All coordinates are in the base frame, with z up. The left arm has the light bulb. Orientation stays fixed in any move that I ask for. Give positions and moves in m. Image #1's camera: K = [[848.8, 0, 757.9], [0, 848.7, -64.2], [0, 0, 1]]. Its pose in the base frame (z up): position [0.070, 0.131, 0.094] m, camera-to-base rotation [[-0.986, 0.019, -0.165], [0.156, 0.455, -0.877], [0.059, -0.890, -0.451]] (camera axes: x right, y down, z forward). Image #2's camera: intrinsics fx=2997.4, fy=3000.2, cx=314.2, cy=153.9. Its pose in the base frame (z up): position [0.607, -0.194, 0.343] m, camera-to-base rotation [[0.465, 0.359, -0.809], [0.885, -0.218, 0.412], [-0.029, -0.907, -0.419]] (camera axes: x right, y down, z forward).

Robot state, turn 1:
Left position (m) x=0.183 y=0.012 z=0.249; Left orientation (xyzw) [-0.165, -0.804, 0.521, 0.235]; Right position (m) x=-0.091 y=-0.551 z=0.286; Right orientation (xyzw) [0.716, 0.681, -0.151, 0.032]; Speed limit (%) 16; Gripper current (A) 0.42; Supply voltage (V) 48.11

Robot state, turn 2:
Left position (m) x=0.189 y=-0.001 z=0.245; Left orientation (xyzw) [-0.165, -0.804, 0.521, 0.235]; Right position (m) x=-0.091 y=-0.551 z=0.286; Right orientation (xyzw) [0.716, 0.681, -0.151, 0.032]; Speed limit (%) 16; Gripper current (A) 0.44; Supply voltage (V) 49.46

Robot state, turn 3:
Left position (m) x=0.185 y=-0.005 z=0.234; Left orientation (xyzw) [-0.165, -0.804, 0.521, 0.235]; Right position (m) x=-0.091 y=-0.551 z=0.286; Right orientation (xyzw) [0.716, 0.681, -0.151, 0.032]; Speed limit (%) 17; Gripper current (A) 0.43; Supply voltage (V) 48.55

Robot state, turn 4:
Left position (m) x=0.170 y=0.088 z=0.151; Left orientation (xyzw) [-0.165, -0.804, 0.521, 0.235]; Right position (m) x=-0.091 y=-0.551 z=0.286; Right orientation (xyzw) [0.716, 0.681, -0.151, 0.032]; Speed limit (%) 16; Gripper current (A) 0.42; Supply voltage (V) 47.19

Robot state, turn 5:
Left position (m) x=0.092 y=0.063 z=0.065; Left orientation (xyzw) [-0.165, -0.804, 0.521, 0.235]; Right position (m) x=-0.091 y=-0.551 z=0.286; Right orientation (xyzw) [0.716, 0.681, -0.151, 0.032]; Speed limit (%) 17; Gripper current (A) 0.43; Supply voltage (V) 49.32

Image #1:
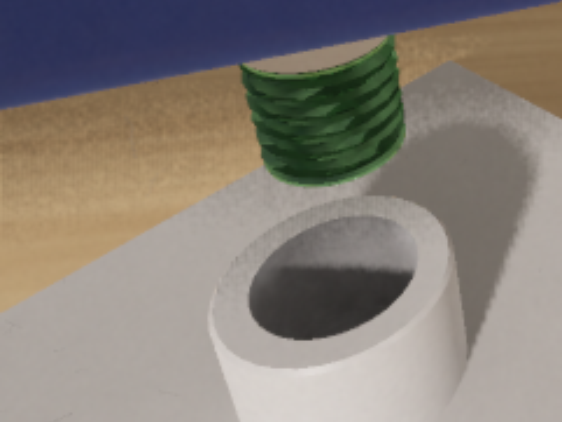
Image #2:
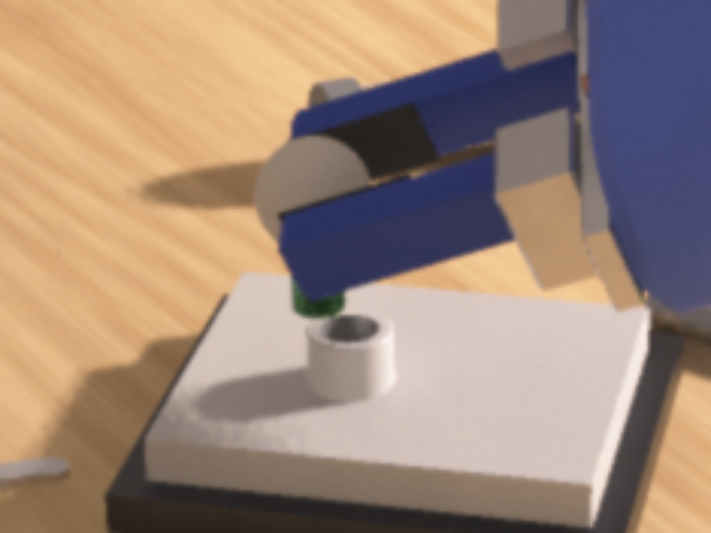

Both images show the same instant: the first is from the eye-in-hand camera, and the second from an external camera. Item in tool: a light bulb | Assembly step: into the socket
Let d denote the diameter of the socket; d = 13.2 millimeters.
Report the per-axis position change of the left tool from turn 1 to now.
x=-0.091 y=0.051 z=-0.184
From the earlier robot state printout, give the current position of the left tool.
x=0.092 y=0.063 z=0.065
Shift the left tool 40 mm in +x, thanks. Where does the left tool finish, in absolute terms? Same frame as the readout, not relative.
x=0.132 y=0.063 z=0.065
